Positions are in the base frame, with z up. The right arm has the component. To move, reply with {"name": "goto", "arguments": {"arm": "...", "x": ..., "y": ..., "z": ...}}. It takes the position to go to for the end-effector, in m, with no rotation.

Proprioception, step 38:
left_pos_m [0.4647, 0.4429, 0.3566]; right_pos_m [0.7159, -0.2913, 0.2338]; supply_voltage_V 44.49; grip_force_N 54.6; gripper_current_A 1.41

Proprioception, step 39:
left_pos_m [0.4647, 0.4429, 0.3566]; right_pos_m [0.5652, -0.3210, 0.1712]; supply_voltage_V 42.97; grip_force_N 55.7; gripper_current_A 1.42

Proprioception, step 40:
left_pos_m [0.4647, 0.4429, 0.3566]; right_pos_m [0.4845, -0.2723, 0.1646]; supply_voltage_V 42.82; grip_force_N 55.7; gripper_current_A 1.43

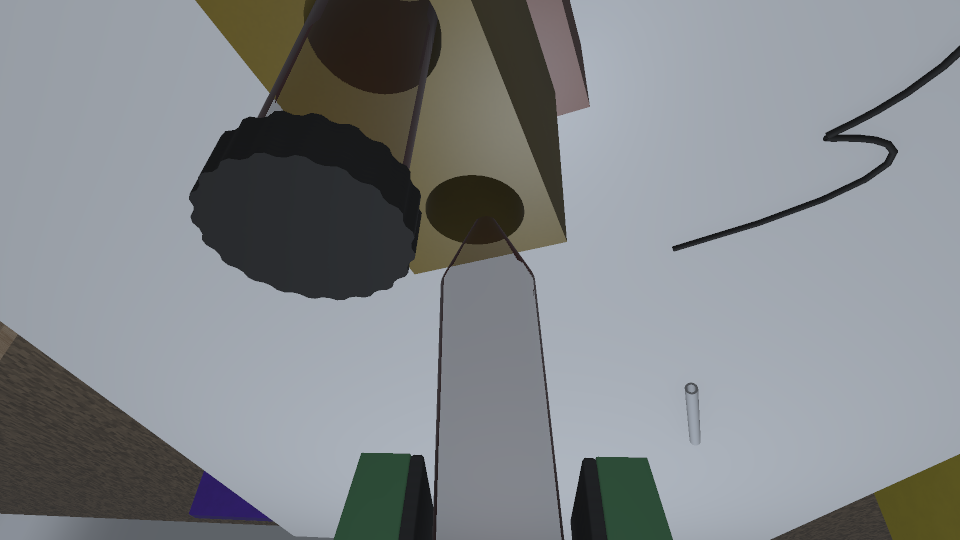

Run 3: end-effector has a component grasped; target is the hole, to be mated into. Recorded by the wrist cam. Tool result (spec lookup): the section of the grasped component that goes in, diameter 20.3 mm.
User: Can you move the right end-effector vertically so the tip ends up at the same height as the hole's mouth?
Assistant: {"name": "goto", "arguments": {"arm": "right", "x": 0.4845, "y": -0.2723, "z": 0.1631}}
